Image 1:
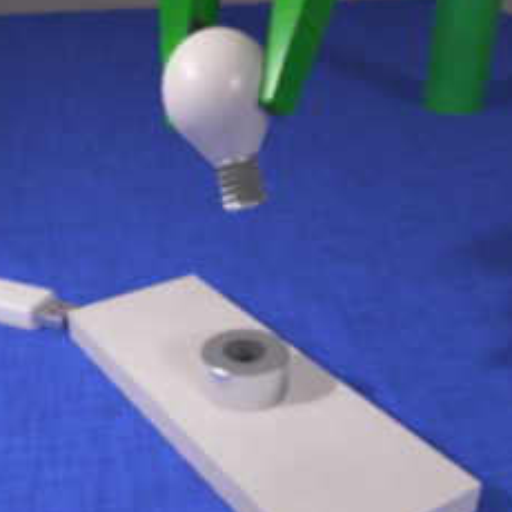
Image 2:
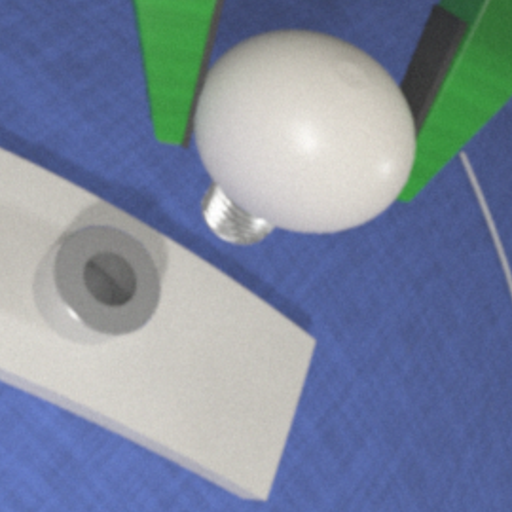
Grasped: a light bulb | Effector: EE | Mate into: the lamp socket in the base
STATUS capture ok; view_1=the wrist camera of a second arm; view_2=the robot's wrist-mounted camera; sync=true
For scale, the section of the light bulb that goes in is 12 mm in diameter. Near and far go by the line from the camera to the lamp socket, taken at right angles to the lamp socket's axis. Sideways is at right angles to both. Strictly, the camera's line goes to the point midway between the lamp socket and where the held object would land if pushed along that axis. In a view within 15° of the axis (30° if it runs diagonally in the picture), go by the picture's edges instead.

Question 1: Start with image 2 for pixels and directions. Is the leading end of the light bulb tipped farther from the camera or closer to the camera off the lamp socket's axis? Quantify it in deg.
14 degrees farther
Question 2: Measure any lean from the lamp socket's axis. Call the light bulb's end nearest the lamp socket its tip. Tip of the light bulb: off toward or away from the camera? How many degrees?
Away, 14°
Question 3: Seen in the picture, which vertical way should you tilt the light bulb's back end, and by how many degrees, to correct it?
Down, 13°
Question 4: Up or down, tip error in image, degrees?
Down 13°
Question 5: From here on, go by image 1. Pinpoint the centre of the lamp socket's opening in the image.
(244, 350)
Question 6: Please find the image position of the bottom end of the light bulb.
(246, 204)
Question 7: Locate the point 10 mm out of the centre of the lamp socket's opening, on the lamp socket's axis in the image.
(244, 320)
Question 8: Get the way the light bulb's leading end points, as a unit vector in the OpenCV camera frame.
[0.25, 0.90, 0.37]
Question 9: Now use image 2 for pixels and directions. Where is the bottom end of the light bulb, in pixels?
(236, 213)
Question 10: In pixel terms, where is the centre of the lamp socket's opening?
(110, 278)
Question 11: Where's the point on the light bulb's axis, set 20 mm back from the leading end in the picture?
(281, 157)
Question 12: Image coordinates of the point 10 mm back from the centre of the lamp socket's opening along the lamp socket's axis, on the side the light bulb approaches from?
(133, 266)
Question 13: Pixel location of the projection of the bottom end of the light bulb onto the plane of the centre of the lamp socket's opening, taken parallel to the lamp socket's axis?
(110, 277)
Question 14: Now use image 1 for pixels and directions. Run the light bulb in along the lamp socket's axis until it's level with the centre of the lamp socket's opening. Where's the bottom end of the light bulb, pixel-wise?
(245, 350)
